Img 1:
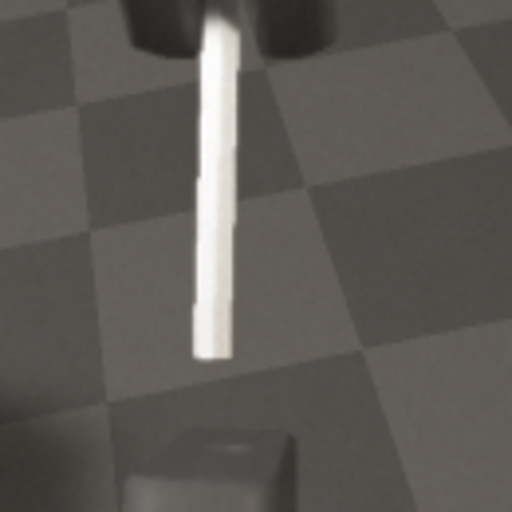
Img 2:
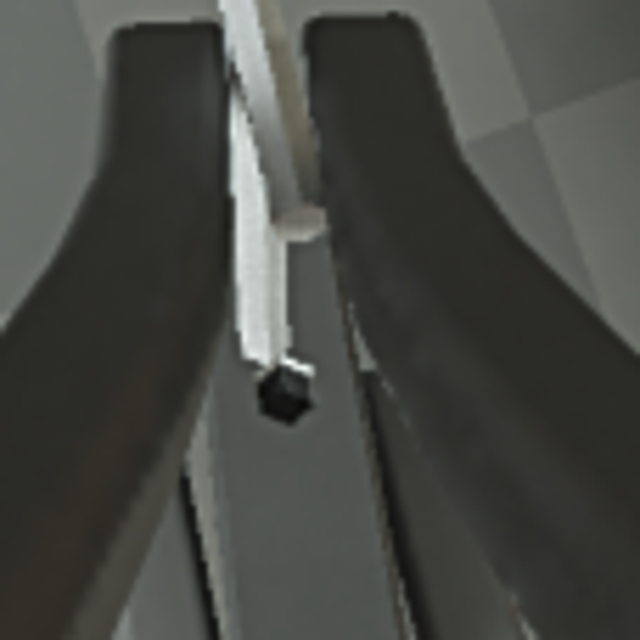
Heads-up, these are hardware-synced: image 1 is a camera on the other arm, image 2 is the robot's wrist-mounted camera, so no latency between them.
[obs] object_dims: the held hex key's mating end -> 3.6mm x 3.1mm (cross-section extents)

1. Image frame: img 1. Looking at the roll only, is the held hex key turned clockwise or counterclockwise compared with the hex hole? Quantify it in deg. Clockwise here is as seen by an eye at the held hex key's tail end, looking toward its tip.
4 deg counterclockwise

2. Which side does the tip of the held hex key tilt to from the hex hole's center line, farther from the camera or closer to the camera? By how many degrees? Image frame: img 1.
1 deg farther

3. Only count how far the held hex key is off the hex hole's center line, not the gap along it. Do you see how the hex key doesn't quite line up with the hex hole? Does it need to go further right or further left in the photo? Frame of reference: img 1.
It needs to go further right.

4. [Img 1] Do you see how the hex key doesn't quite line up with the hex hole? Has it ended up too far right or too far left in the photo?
It's ended up too far left.

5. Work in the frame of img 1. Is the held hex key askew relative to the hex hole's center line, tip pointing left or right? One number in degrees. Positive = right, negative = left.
-1
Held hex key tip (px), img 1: (212, 359)
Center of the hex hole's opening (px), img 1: (226, 447)
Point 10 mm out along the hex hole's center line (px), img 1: (228, 330)
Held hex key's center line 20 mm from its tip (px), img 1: (218, 135)
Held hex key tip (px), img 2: (263, 339)
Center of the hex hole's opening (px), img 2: (285, 391)
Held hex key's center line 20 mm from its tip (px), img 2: (258, 178)
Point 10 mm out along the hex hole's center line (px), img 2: (282, 317)
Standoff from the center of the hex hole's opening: 7.4 mm
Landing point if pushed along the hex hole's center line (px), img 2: (266, 394)
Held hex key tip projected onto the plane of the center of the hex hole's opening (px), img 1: (210, 447)
